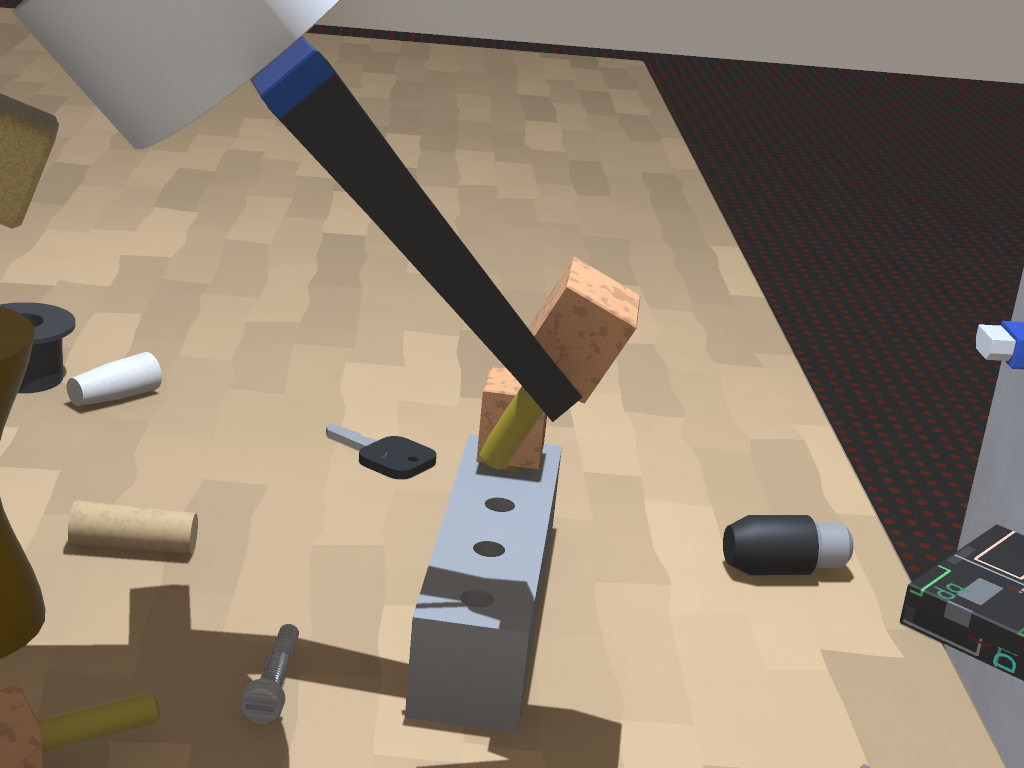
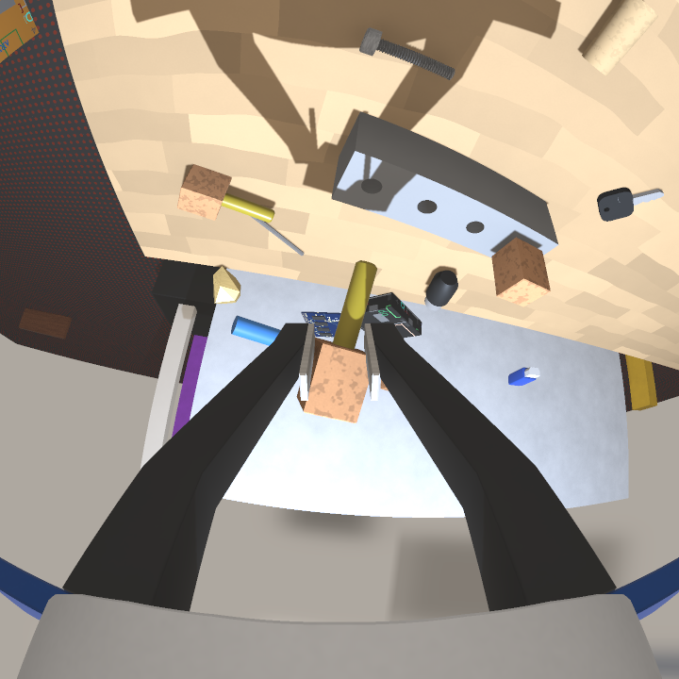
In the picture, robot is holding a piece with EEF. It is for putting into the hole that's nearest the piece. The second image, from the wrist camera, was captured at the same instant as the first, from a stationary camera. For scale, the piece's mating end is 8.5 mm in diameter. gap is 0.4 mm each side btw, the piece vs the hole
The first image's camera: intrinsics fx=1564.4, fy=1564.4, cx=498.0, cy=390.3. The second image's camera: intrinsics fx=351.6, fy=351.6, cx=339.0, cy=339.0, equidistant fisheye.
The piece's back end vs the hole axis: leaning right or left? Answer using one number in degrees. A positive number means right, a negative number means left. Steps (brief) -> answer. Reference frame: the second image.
Leading end at (367, 263)
50 mm back along its center line: (330, 391)
If it were straight, that would be at (355, 394)
The difference has a component of 27.4 px left
At about 2.88 px/mm, that's 27.4 / 2.88 = 9.5 mm
Its back end leans asin(9.5 / 50) = 11° that way, so its leading end points right
Answer: -11
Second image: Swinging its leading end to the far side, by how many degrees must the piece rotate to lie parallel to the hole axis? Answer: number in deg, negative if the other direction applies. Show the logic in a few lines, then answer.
If it were straight, the piece would be seen about 55° from end-on
It's seen about 79° from end-on
Its back end leans 79 - 55 = 24° to the far side, so its leading end points to the near side
Answer: +24
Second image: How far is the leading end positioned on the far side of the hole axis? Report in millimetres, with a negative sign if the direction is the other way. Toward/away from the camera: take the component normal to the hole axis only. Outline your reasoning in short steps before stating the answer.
The second image: leading end at (367, 263), hole at (371, 186)
The first image: leading end at (491, 461), hole at (477, 598)
Let g be the gap along the axis, d the offset away from the second image's camera, and s the offset to the right in the second image
s ≈ 0.7 mm
In the second image it looks 28.9 mm out along the axis: 0.68 g + 0.73 d = 28.9
In the first image it looks 0.3 mm across the axis (right is positive): 0.96 d - 0.27 s = 0.3
Solving: g = 42.0 mm, d = 0.5 mm
Answer: +0.5
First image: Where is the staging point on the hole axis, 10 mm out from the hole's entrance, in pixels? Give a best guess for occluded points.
(480, 567)
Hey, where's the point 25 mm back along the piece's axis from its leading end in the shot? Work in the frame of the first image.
(538, 389)
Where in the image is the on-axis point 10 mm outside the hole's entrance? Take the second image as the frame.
(370, 201)
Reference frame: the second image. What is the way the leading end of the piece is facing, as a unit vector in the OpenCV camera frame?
[0.28, -0.96, -0.03]
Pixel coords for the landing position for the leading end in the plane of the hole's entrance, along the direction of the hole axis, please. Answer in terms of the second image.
(373, 187)
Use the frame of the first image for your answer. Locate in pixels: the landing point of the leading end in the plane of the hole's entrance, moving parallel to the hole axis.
(478, 597)
